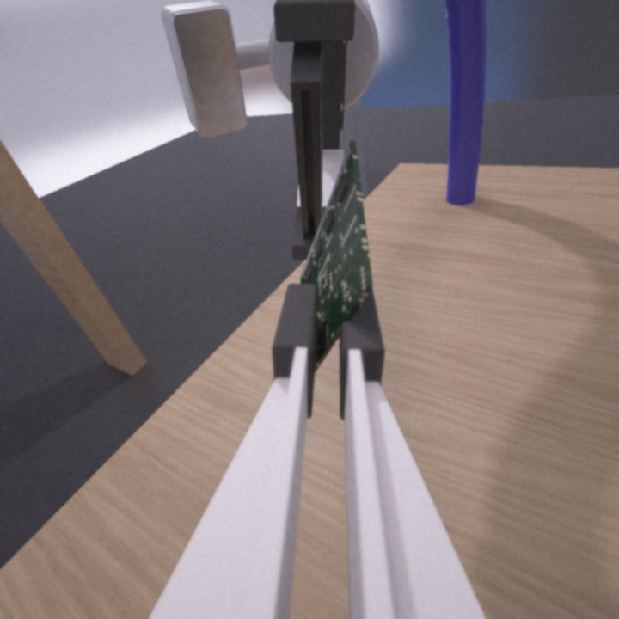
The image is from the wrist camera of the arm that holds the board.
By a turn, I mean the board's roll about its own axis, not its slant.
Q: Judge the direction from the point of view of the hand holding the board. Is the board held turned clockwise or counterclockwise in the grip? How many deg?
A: Clockwise, 16 degrees
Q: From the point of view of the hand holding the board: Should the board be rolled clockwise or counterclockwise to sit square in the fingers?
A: Counterclockwise
